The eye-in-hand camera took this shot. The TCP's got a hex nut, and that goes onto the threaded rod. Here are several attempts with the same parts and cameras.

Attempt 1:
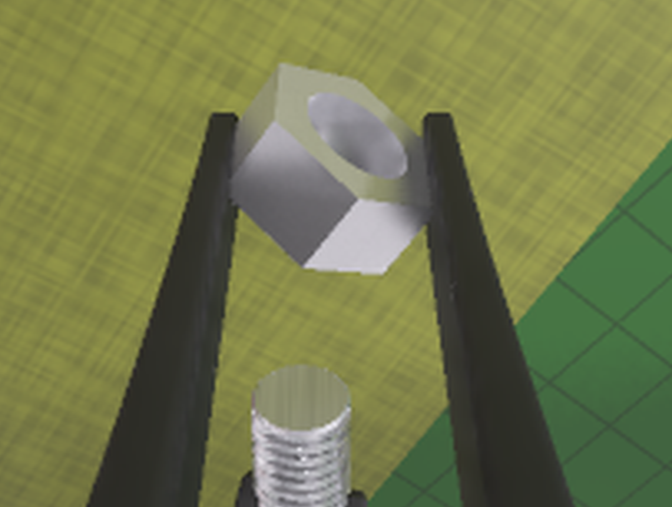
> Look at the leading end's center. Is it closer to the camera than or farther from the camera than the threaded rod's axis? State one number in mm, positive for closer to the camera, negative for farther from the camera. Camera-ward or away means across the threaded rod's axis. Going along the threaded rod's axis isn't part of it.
-2
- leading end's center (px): (304, 202)
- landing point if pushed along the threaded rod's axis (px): (306, 388)
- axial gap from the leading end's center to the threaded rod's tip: 35 mm

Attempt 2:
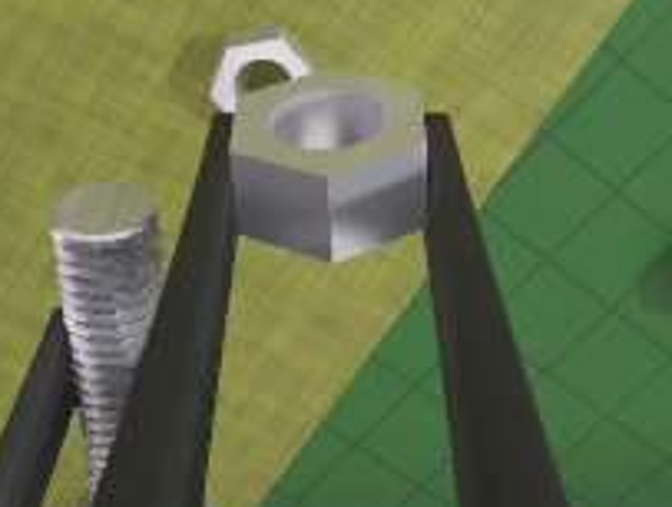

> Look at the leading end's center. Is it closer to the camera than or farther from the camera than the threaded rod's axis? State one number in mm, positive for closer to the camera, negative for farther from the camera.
+5
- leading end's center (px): (332, 202)
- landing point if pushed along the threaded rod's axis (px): (332, 207)
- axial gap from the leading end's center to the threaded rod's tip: 1 mm

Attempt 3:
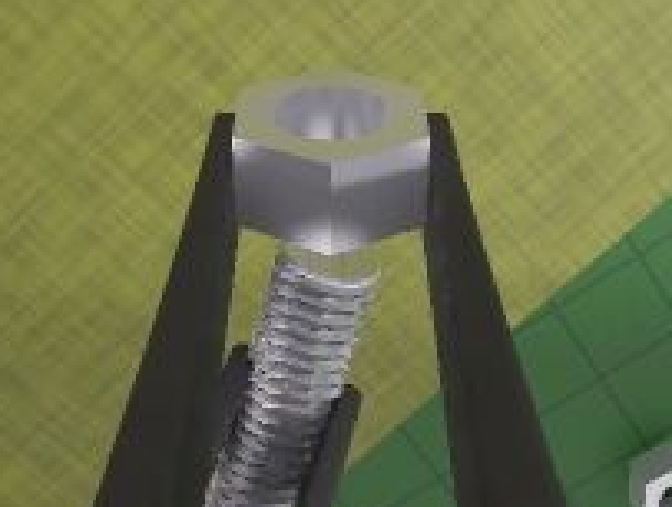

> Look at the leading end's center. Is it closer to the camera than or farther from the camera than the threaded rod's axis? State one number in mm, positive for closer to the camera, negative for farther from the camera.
+3
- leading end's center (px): (330, 198)
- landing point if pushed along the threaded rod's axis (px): (313, 259)
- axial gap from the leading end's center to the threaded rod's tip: 10 mm
